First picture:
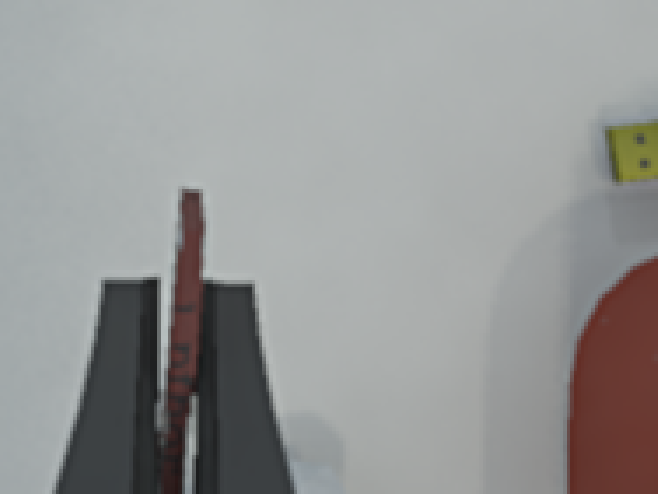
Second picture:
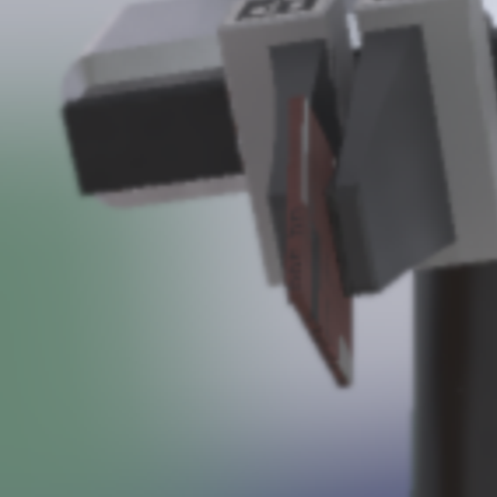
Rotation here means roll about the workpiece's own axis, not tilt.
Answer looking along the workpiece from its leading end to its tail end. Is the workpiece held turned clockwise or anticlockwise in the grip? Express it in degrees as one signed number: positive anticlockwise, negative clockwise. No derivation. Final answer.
4

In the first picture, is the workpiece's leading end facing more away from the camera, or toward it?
away

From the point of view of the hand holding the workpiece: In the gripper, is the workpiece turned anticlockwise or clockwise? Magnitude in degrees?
clockwise, 4°

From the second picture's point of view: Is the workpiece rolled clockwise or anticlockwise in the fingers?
anticlockwise

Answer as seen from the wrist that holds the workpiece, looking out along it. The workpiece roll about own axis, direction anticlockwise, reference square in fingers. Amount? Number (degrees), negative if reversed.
-4
